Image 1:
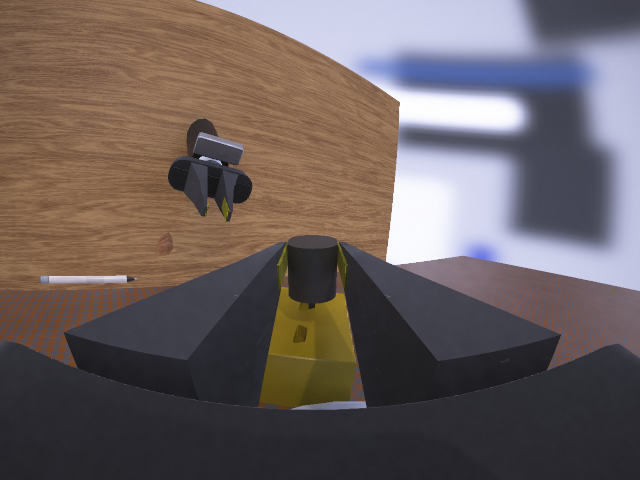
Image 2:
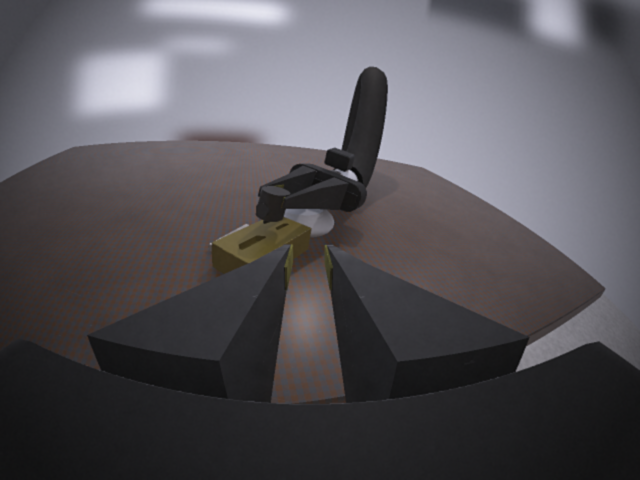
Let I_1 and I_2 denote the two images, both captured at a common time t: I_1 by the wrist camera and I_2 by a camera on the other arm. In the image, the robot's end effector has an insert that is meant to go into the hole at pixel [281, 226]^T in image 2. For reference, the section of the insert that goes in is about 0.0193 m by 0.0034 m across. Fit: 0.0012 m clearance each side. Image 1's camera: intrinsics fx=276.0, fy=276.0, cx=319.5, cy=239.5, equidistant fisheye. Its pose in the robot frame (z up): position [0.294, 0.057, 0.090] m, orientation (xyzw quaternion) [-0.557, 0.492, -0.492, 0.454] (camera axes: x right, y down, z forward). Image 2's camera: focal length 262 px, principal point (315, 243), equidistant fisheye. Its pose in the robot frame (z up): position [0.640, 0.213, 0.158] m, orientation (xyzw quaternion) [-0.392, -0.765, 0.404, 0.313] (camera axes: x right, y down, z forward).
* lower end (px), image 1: (312, 301)
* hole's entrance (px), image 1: (300, 333)
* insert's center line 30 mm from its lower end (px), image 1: (312, 250)
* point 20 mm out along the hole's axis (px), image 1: (304, 296)
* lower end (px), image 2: (268, 221)
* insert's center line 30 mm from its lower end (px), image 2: (274, 195)
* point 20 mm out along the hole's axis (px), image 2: (283, 209)
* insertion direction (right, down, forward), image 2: [-0.16, 0.86, 0.48]
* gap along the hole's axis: 10.7 mm
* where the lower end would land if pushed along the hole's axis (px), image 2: (267, 230)
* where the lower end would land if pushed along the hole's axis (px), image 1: (310, 319)
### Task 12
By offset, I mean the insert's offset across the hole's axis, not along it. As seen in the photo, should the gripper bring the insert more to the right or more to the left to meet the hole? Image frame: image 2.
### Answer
It should bring it more to the right.
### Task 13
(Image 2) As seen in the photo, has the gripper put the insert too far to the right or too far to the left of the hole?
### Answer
It has put it too far to the left.
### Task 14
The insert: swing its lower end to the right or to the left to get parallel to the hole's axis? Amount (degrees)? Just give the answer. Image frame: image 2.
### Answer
right, 8.0°
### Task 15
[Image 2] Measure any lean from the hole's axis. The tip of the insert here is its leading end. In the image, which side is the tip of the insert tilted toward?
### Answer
Left
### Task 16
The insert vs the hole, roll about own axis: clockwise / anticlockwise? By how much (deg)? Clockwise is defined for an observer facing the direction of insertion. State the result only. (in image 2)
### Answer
anticlockwise, 1.5°
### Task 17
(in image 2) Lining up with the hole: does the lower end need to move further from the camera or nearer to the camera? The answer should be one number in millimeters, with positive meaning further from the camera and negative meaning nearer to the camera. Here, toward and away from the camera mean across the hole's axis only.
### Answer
14.7
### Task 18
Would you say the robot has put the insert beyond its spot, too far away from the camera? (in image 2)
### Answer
No
